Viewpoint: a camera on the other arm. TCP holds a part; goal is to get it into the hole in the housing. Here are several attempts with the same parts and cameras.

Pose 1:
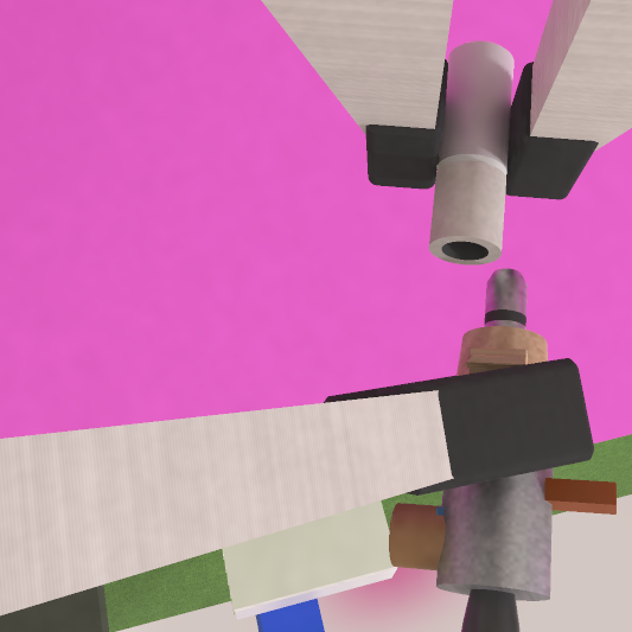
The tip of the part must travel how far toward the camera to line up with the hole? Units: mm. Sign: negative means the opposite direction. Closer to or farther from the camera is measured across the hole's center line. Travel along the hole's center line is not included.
+4.9
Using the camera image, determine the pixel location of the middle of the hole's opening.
(465, 251)
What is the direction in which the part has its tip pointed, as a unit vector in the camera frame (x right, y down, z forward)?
[0.11, -0.88, 0.46]

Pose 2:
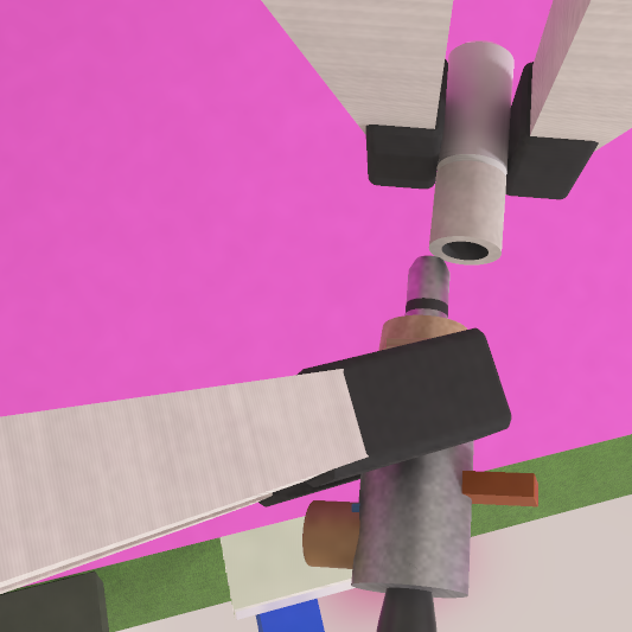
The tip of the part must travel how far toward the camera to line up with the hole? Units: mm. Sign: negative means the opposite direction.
+0.9
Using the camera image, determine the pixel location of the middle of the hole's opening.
(465, 251)
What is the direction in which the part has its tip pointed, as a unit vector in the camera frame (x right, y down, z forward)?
[0.09, -0.89, 0.45]

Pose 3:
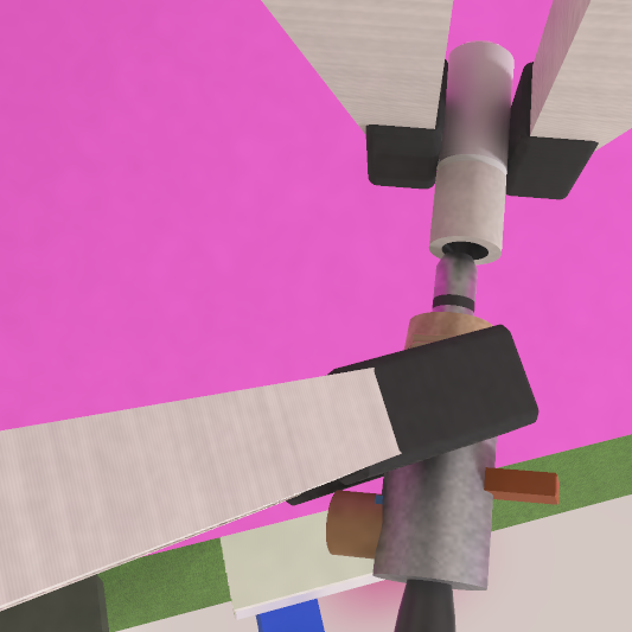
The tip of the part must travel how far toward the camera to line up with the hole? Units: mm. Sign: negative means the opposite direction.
+1.6
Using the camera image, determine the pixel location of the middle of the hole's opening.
(465, 251)
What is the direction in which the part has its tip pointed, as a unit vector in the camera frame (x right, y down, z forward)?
[0.12, -0.90, 0.43]

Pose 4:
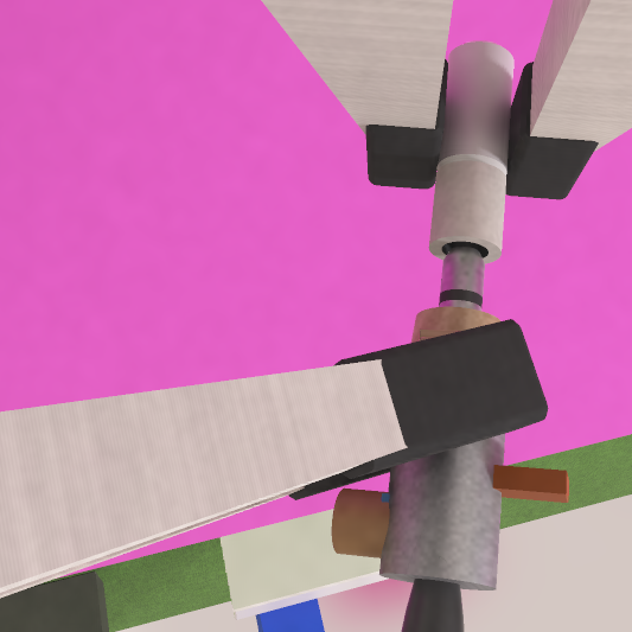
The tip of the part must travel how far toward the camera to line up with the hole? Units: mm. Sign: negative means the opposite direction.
0.0
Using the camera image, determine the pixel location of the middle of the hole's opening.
(465, 251)
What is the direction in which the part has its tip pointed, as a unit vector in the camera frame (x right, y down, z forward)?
[0.12, -0.90, 0.43]

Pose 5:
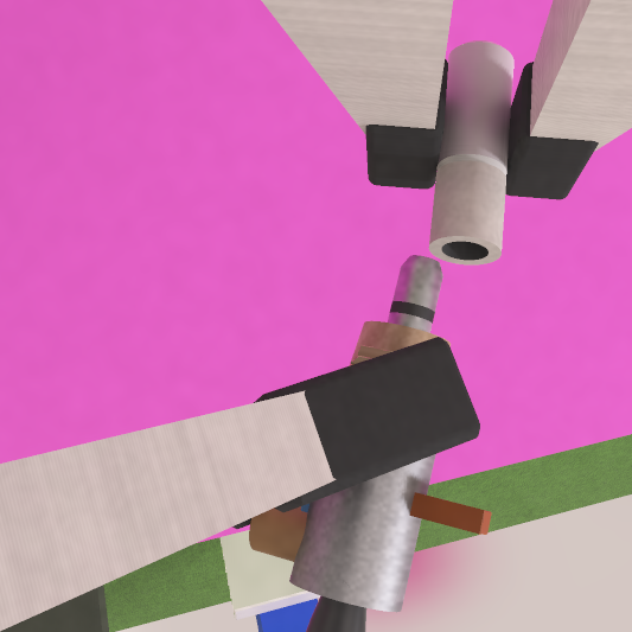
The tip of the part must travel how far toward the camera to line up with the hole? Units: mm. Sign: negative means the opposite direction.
-3.1
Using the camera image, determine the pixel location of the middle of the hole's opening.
(465, 251)
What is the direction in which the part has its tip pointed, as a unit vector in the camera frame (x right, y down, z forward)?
[0.24, -0.93, 0.27]

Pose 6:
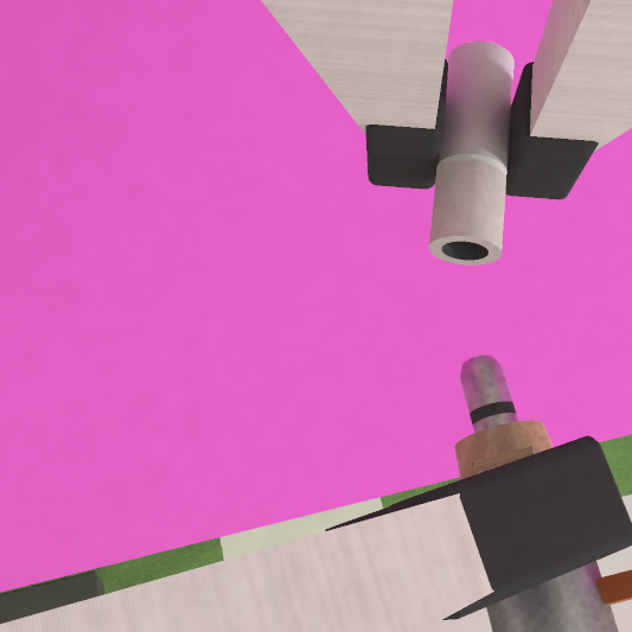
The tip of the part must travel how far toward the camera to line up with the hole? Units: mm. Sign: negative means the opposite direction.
+0.2
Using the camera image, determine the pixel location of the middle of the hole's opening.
(465, 251)
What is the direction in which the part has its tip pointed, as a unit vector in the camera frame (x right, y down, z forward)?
[-0.21, -0.86, 0.46]
